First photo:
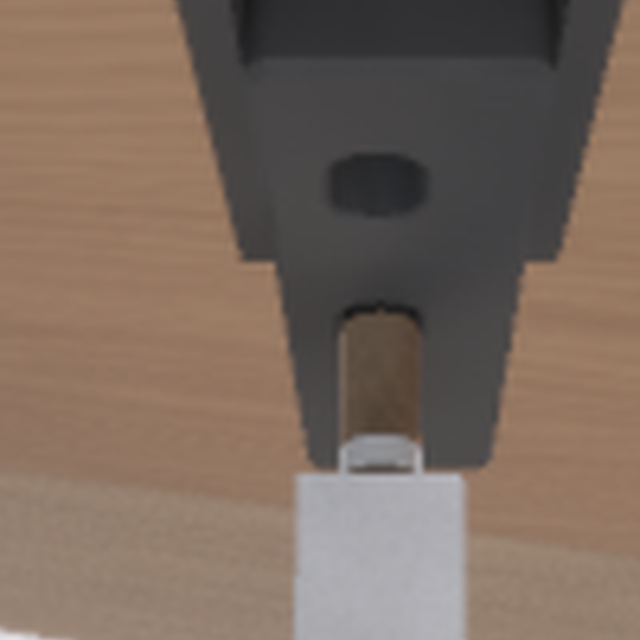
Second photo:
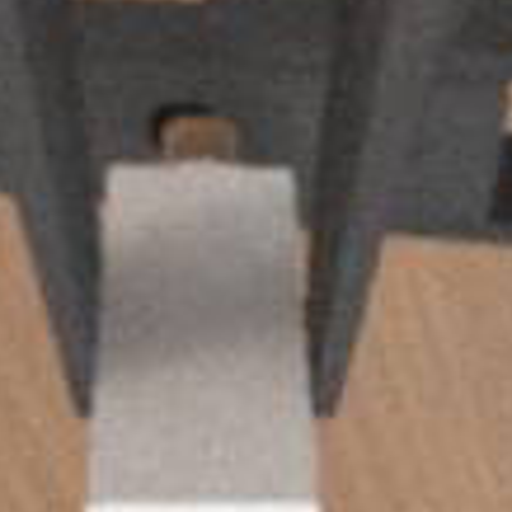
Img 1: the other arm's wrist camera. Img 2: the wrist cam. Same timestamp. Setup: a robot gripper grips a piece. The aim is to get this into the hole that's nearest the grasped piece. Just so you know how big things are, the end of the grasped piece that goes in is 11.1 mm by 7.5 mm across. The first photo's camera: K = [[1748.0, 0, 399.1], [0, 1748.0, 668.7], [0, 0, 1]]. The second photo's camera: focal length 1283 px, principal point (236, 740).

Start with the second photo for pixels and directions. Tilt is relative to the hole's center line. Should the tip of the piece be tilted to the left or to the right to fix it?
The tip should be tilted to the right.

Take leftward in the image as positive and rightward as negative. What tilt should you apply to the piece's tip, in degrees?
-6°
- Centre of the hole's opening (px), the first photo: (380, 327)
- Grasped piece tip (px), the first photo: (380, 338)
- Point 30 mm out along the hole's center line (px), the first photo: (380, 628)
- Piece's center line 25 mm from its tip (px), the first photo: (381, 585)
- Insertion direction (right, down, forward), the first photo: [0.00, -0.98, 0.19]
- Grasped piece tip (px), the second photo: (200, 139)
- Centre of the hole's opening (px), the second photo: (185, 131)
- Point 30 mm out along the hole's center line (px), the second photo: (161, 247)
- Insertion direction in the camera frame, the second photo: [0.09, -0.81, 0.58]
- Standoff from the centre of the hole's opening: 2.2 mm
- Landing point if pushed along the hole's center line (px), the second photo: (202, 132)
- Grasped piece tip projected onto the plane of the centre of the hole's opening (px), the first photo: (380, 317)
